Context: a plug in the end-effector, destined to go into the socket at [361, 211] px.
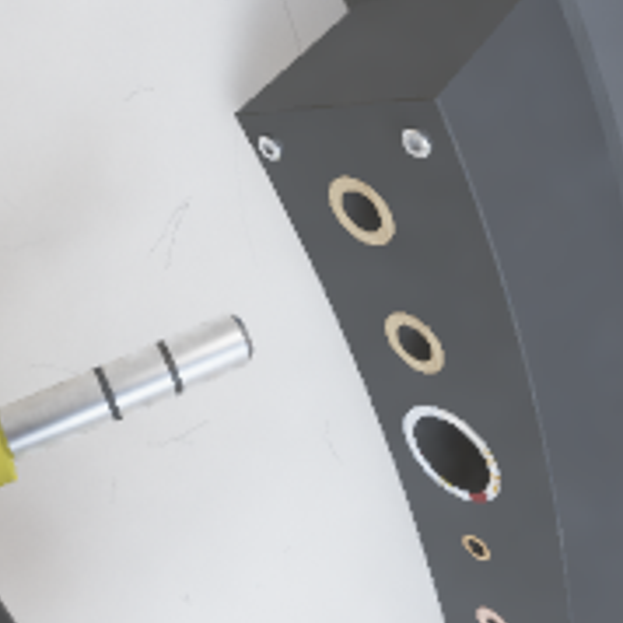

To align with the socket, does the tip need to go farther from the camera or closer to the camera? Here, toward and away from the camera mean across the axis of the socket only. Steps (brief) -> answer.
Tip at (244, 335), socket at (361, 211)
Gap along the axis ≈ 33.6 mm
Pushed straight in, it lands at (402, 169)
Its miss has a component of 59.5 px closer to the camera
Scale that way ≈ 4.45 px/mm
Offset = 59.5 / 4.45 = 13.4 mm
Answer: Farther
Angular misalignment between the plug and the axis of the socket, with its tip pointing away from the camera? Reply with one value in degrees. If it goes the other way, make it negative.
-13
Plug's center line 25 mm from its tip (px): (41, 421)
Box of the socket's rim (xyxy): [341, 190, 381, 232]
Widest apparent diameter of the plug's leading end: 40 px
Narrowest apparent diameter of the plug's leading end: 8 px
